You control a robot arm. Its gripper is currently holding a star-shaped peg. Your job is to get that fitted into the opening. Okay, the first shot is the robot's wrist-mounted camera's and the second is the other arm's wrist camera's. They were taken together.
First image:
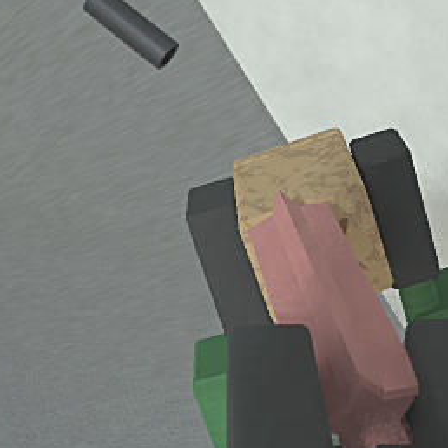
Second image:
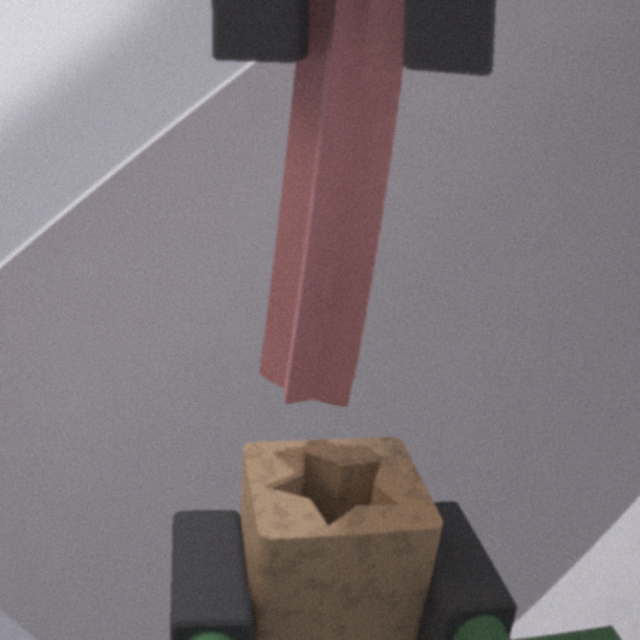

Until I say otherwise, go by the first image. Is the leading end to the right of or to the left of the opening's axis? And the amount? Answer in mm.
3.4 mm left
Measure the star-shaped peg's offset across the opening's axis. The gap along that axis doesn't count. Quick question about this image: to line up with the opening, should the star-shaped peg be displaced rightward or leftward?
It should be displaced rightward.
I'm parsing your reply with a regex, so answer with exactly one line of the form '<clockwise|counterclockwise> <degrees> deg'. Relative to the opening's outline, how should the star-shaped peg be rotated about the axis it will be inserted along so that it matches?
counterclockwise 19 deg
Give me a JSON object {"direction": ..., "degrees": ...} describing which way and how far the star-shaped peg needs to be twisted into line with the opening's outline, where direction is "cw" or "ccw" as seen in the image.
{"direction": "ccw", "degrees": 19}
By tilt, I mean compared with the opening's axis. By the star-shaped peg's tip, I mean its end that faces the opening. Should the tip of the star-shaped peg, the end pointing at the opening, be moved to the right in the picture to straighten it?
Yes
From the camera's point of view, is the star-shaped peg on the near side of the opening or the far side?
The near side.
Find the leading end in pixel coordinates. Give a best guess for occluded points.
(290, 225)
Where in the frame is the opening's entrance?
(317, 256)
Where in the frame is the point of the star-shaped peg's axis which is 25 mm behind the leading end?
(320, 296)
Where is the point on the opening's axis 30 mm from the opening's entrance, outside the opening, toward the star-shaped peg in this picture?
(340, 344)
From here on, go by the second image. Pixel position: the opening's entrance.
(337, 482)
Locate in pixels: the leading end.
(309, 388)
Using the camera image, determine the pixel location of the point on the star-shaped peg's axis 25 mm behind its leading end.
(335, 217)
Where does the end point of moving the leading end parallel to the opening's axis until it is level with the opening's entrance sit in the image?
(305, 438)
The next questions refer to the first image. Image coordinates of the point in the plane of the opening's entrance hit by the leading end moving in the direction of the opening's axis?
(285, 205)
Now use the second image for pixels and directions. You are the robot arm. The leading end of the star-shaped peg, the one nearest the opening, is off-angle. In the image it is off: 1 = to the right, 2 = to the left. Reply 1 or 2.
2
